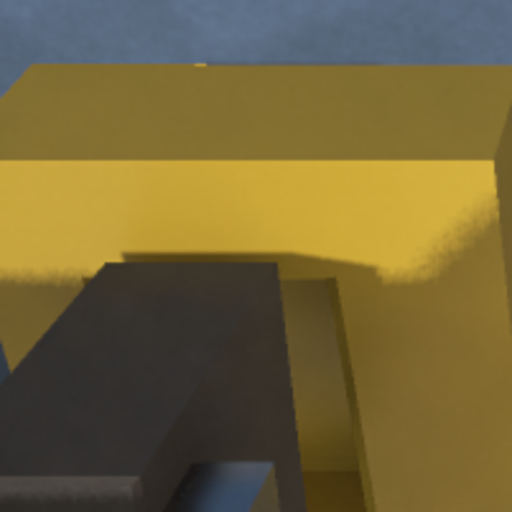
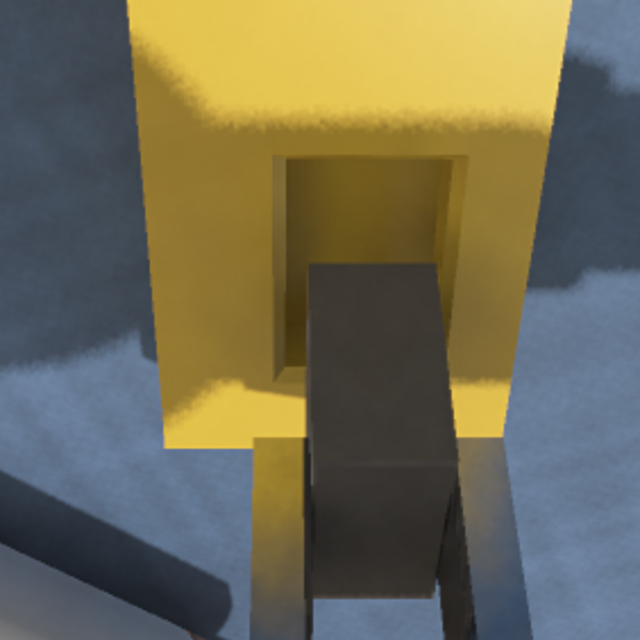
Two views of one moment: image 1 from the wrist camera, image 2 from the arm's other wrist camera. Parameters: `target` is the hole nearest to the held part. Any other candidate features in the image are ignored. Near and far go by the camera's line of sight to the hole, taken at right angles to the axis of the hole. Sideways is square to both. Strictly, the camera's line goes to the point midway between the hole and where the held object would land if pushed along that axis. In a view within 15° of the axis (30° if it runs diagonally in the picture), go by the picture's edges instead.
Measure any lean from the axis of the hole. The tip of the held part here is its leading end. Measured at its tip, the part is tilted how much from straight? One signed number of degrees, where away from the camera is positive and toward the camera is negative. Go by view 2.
-8°
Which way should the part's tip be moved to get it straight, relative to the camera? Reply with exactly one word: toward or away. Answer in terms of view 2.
away
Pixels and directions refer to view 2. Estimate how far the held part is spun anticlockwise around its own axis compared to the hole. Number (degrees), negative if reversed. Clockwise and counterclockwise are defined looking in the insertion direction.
0
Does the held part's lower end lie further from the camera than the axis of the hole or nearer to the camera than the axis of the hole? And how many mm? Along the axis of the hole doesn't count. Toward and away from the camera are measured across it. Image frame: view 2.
further, 5.7 mm
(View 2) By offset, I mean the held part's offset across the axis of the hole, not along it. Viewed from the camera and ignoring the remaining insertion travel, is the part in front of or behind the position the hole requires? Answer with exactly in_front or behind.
behind
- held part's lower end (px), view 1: (213, 397)
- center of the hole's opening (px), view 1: (242, 427)
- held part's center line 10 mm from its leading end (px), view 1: (153, 494)
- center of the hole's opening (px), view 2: (364, 277)
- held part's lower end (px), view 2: (365, 338)
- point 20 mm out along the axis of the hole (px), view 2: (375, 427)
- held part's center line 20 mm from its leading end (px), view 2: (376, 514)
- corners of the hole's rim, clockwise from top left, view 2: (285, 166), (454, 166), (432, 375), (285, 374)
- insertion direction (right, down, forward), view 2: [0.00, -0.62, 0.79]
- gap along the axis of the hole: 2.7 mm
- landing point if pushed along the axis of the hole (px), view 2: (364, 320)
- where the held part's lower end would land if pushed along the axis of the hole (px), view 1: (226, 370)
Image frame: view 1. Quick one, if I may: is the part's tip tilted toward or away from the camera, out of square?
Away
